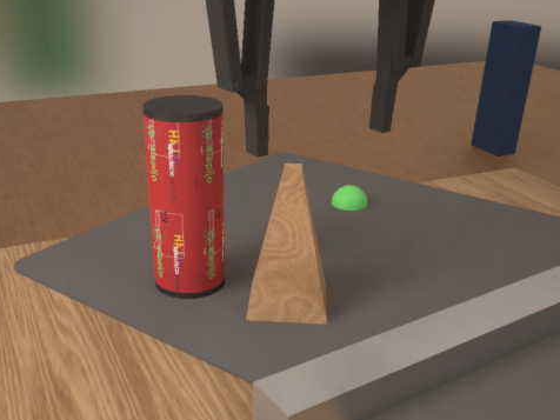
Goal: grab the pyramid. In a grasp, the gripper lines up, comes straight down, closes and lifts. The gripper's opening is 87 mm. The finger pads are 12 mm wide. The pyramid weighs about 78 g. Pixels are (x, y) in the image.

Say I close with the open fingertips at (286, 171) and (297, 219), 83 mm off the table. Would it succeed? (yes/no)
yes
